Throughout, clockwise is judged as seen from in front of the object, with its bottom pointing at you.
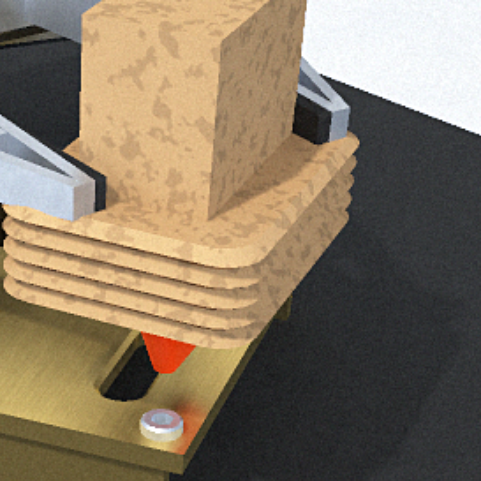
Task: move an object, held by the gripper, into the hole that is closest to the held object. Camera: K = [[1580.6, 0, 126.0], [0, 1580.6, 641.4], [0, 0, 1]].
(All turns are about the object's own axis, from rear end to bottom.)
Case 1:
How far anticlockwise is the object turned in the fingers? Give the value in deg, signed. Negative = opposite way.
-28

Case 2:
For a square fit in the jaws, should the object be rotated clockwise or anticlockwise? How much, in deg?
28° anticlockwise
